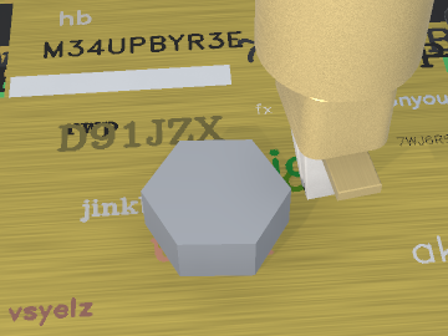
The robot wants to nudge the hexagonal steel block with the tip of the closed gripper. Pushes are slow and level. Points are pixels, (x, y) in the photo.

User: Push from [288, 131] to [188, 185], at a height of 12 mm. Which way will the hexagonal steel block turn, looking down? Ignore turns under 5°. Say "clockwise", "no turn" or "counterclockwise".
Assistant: counterclockwise
